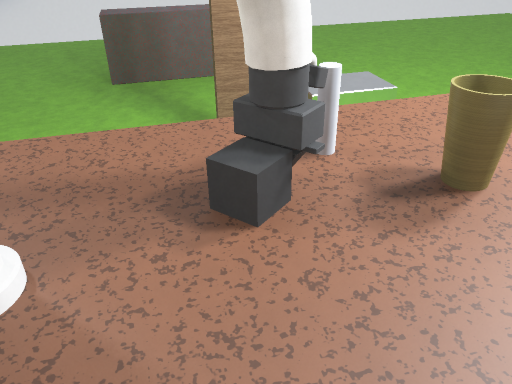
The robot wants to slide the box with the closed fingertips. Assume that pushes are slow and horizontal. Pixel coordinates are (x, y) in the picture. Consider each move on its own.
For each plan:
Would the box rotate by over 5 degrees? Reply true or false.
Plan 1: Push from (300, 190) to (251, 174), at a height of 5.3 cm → true
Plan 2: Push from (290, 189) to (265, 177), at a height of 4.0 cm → false
